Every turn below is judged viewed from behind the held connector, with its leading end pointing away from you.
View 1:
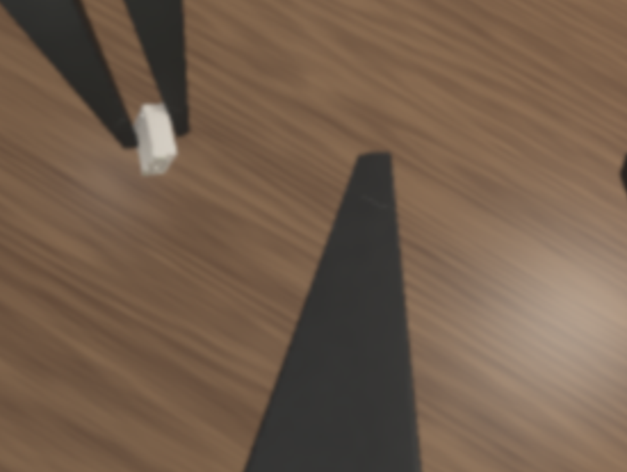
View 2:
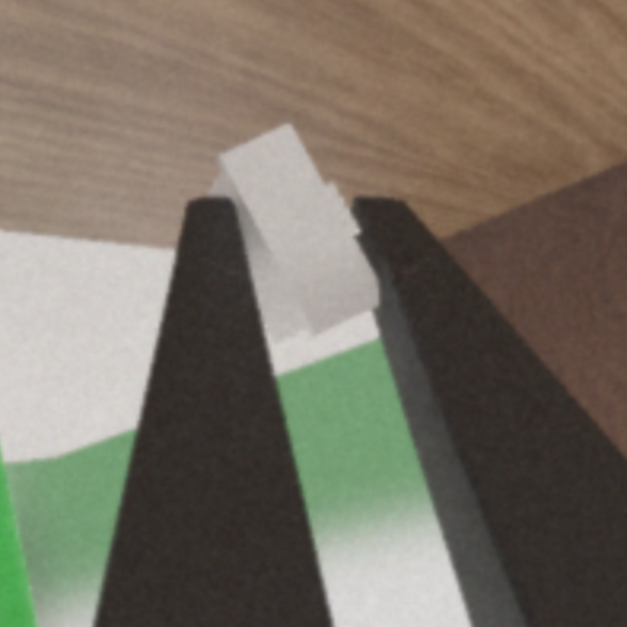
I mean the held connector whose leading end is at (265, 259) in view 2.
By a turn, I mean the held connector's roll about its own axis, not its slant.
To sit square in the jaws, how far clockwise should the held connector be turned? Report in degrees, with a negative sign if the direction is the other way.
25
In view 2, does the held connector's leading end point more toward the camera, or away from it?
Away
